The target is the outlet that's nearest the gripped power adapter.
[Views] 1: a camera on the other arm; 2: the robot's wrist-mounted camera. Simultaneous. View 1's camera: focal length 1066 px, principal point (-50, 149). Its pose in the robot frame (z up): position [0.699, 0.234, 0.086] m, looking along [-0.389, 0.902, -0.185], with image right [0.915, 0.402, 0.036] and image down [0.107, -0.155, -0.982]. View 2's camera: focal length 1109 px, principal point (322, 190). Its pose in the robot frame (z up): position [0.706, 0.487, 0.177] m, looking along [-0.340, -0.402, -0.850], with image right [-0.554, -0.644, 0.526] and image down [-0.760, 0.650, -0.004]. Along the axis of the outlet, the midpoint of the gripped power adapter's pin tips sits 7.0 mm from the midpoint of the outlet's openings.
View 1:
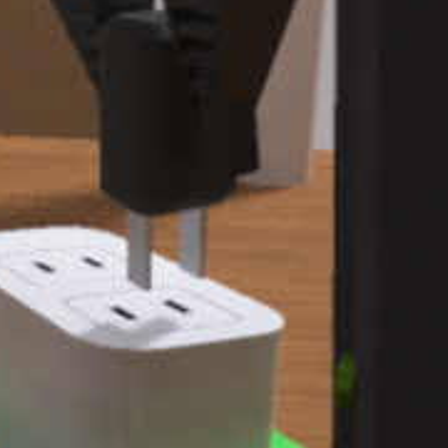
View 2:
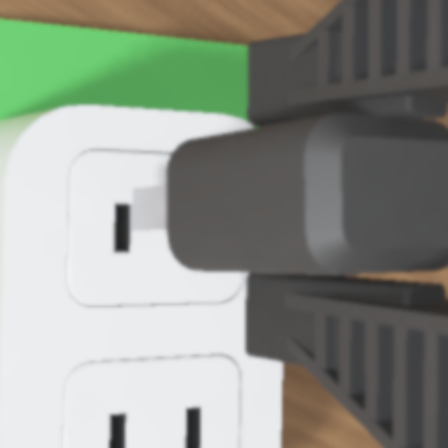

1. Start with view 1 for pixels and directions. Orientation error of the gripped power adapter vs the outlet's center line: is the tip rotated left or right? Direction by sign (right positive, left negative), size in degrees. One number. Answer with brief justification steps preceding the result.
Tip at (165, 280)
30 mm back along its center line: (169, 132)
If it were straight, that would be at (177, 130)
The difference has a component of 8.0 px left
At about 5.37 px/mm, that's 8.0 / 5.37 = 1.5 mm
Its rear end leans asin(1.5 / 30) = 3° that way, so its tip points right
Answer: 3

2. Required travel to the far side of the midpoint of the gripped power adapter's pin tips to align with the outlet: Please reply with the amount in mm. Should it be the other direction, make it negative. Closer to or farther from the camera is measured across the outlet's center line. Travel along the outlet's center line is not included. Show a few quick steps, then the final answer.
View 1: tip at (165, 280), outlet at (150, 309)
View 2: tip at (173, 209), outlet at (160, 228)
Let g be the gap along the axis, d the offset away from view 1's camera, and s the offset to the right in view 1
s ≈ 2.6 mm
In view 1 it looks 6.0 mm out along the axis: 0.95 g + 0.32 d = 6.0
In view 2 it looks -2.9 mm across the axis (down is positive): 0.83 d - 0.55 s = -2.9
Solving: g = 6.9 mm, d = -1.8 mm
Answer: 1.8

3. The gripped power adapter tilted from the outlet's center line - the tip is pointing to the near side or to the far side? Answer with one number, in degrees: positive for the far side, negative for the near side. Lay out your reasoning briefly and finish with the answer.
If it were straight, the gripped power adapter would be seen about 73° from end-on
It's seen about 68° from end-on
Its rear end leans 73 - 68 = 5° to the near side, so its tip points to the far side
Answer: 5

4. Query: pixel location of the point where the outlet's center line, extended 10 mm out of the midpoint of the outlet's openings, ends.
(153, 261)

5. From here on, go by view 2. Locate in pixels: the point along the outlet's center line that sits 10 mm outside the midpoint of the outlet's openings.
(187, 230)

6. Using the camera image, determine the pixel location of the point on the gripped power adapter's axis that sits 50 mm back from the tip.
(391, 194)

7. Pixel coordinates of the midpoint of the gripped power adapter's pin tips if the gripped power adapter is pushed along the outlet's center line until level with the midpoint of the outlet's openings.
(155, 209)

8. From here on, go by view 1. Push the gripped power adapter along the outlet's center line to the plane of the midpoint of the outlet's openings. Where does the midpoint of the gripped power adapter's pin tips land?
(163, 314)

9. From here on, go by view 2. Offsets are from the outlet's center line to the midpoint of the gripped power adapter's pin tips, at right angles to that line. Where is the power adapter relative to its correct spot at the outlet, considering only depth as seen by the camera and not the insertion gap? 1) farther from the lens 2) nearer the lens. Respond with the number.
2

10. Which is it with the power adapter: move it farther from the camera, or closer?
Move it farther from the camera, 1.1 mm.

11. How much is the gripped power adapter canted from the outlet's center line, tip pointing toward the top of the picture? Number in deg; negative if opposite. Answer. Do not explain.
-3
